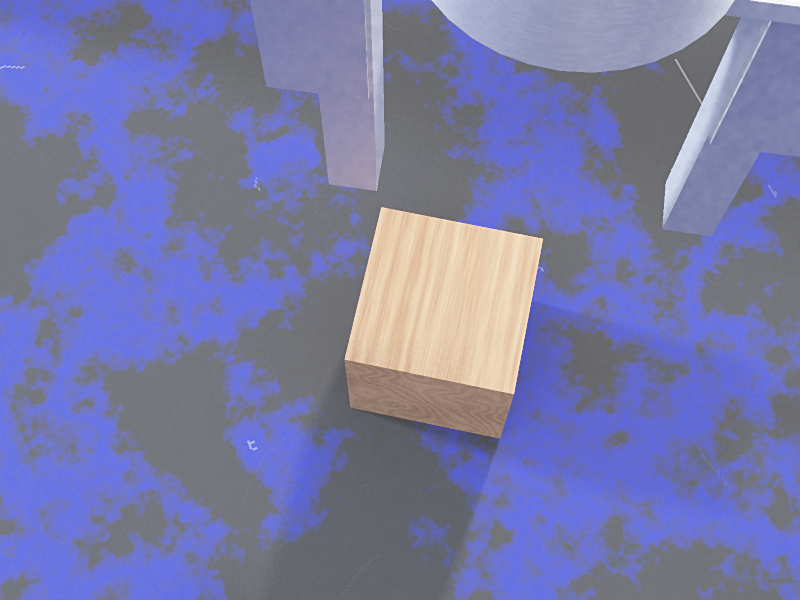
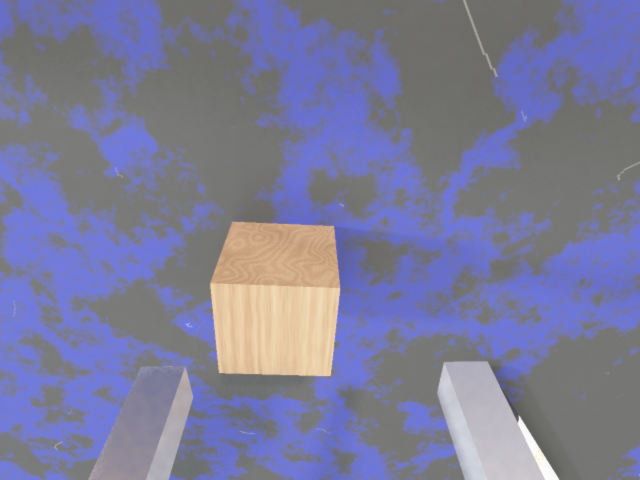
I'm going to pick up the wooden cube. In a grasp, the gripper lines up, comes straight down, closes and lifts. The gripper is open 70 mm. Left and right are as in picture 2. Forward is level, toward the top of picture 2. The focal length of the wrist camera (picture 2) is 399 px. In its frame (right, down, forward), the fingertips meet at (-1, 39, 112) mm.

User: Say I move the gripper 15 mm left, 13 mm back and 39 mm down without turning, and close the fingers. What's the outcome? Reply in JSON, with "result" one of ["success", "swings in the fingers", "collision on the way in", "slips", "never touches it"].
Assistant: {"result": "success"}

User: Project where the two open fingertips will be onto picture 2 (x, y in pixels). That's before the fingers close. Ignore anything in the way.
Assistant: (183, 319) and (367, 317)
